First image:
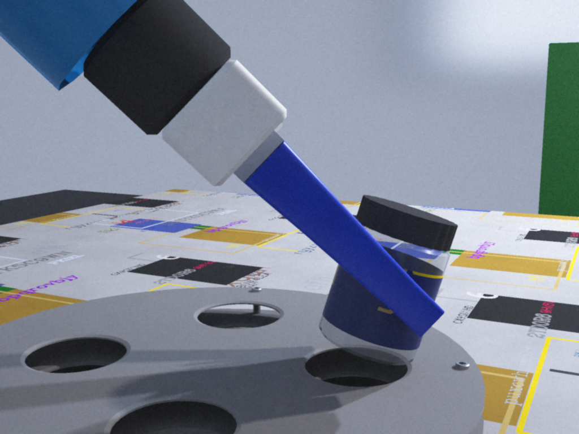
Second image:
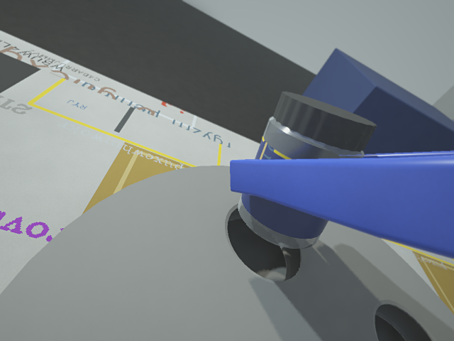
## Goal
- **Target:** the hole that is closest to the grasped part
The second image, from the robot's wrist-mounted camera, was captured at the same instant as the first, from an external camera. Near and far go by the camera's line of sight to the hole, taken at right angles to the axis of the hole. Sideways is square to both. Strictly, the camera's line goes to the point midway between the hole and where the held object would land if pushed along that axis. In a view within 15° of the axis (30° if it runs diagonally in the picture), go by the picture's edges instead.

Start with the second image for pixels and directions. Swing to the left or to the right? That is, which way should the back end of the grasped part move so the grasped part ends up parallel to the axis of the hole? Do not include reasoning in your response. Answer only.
right
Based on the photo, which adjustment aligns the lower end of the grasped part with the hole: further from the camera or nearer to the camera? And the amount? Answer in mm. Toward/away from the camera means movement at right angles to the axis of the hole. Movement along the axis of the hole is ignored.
4 mm nearer
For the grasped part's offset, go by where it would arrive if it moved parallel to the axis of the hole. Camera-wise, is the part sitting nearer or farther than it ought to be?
farther
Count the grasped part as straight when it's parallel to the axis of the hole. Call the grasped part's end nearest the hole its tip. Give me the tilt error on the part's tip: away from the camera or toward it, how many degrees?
Toward the camera, 6°
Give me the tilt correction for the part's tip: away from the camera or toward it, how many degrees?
Away from the camera, 6°
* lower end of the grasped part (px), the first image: [365, 344]
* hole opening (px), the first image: [355, 363]
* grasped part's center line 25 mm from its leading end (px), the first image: [381, 295]
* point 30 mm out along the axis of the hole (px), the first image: [356, 303]
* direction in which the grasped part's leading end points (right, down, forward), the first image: [-0.29, 0.95, 0.14]
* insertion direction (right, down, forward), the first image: [0.00, 0.98, 0.17]
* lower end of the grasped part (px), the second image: [276, 220]
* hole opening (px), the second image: [266, 238]
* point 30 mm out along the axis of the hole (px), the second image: [296, 206]
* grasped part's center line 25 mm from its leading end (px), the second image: [293, 183]
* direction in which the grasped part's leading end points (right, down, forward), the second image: [-0.29, 0.87, 0.39]
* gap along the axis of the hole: 11 mm
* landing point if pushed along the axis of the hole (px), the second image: [266, 231]
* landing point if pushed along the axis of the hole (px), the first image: [365, 366]
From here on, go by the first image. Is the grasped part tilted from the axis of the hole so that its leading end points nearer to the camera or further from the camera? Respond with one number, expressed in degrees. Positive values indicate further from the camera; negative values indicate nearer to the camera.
-4
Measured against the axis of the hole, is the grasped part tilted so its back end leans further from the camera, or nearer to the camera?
further
